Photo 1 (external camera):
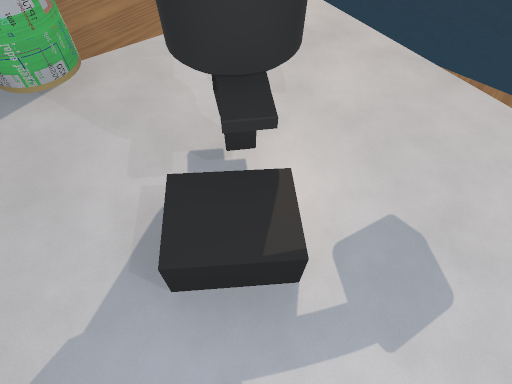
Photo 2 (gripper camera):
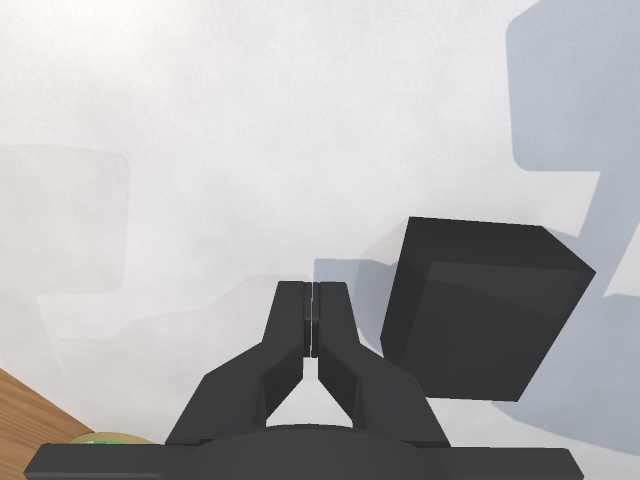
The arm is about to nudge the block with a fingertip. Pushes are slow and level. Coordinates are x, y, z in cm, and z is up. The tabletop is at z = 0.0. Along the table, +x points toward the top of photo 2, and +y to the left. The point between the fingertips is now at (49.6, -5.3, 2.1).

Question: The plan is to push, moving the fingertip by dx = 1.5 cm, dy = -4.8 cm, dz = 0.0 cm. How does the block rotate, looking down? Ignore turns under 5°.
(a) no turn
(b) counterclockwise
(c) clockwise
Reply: c
